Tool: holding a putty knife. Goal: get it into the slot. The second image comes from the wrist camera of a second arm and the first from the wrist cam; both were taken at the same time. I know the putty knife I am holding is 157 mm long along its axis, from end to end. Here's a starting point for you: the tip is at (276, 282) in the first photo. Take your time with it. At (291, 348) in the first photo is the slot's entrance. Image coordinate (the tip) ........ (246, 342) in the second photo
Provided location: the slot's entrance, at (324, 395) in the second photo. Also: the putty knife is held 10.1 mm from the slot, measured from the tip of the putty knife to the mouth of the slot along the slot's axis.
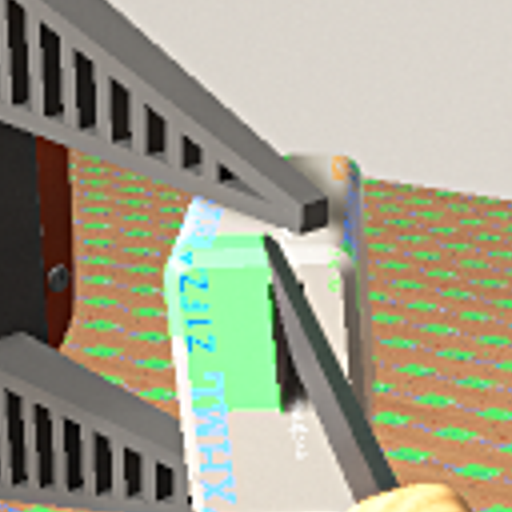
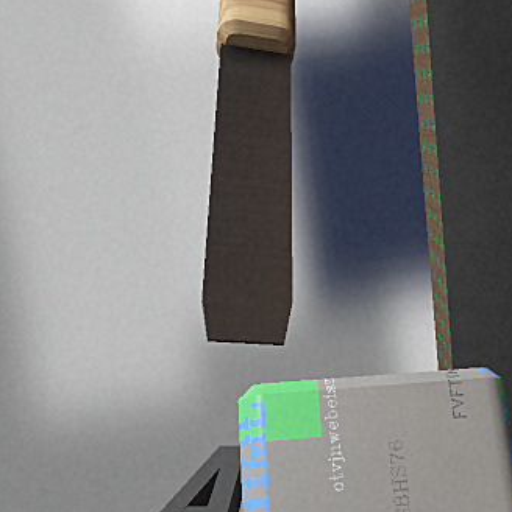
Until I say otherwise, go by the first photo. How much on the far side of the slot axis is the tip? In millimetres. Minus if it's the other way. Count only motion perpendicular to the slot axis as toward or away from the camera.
-12.3
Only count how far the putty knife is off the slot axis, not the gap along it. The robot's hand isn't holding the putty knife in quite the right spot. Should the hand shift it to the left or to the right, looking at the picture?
It should shift it to the right.
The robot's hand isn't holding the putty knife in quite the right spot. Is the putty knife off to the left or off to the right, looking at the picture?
It's off to the left.
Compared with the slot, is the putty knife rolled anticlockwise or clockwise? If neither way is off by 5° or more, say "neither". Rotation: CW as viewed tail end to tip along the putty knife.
anticlockwise
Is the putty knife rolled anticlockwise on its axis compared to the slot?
yes
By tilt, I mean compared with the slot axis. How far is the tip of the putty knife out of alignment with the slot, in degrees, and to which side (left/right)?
13 degrees, left
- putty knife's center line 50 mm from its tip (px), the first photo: (354, 449)
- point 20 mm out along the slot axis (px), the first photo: (283, 403)
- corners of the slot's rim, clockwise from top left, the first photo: (267, 283), (303, 281), (314, 412), (279, 413)
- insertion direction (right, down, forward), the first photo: [-0.10, -0.45, 0.89]
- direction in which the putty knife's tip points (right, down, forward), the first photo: [-0.32, -0.48, 0.82]
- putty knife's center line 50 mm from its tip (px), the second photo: (253, 130)
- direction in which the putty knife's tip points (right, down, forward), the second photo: [0.06, 0.86, -0.51]
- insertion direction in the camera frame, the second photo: [0.09, 0.95, -0.31]
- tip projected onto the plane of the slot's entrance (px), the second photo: (248, 400)
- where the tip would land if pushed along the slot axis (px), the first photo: (280, 258)
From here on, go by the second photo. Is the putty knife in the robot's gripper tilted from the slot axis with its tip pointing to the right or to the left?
left
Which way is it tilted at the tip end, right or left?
left
